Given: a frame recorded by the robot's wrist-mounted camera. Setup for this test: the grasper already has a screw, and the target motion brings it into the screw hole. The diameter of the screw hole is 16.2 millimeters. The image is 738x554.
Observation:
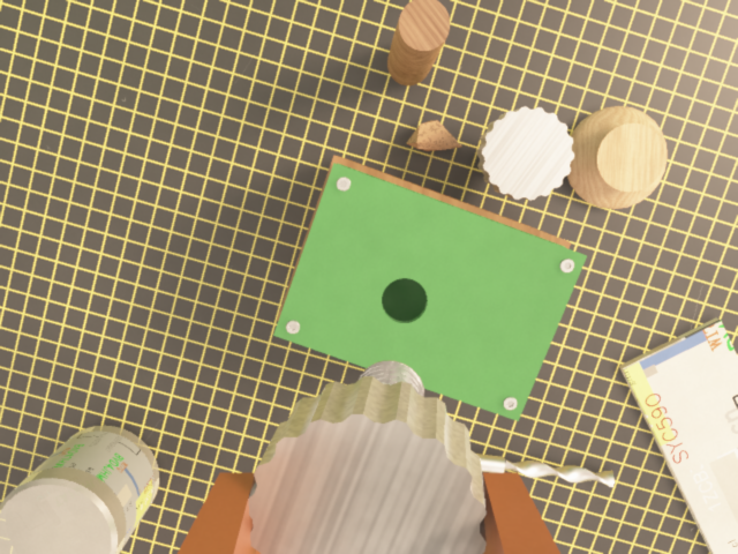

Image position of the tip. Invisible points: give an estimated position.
(389, 390)
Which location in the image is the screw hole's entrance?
(404, 300)
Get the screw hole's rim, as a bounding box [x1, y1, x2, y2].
[381, 278, 427, 323]
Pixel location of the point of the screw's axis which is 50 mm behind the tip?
(365, 518)
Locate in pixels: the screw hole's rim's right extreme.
(427, 300)
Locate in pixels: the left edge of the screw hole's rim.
(381, 300)
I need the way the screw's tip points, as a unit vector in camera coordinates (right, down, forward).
[0.11, -0.25, 0.96]
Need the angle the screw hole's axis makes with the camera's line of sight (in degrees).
12 degrees
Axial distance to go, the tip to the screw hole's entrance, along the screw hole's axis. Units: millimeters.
Can't tell exactly when looking along the axis: roughly 74 to 99 mm. A look from the side would help.
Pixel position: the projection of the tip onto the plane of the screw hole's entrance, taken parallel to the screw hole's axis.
(382, 312)
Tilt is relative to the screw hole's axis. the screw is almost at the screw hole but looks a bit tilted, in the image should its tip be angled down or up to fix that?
its tip should be angled down.
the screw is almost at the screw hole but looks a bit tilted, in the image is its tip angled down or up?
its tip is angled up.
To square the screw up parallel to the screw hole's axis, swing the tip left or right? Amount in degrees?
left, 6 degrees
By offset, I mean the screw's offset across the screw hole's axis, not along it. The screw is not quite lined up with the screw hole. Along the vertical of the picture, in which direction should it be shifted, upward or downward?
Upward
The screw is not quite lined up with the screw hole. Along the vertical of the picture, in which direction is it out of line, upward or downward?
Downward
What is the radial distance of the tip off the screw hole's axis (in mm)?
8.7 mm
